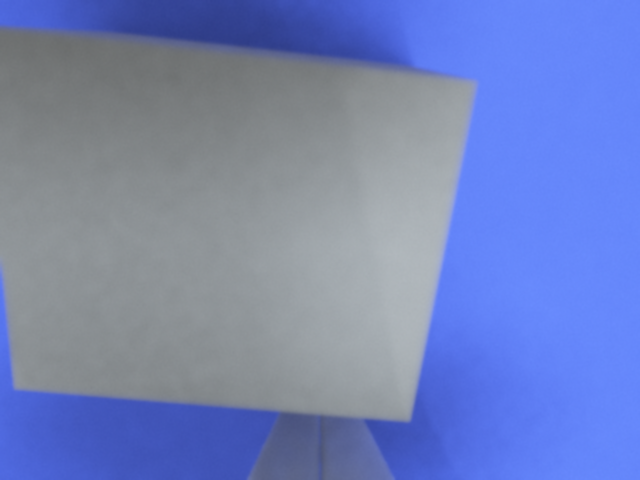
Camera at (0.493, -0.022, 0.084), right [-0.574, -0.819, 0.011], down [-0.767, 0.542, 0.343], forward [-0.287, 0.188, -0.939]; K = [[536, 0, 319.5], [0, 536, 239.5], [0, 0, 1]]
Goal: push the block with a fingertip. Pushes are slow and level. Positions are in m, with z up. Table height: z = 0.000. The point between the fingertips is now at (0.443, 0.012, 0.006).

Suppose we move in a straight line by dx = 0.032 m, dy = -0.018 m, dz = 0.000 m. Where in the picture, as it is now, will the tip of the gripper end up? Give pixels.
(296, 215)

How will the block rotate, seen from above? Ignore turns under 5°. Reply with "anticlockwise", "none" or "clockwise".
anticlockwise

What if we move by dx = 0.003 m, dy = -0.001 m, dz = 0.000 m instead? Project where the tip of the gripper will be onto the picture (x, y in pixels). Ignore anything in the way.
(316, 399)
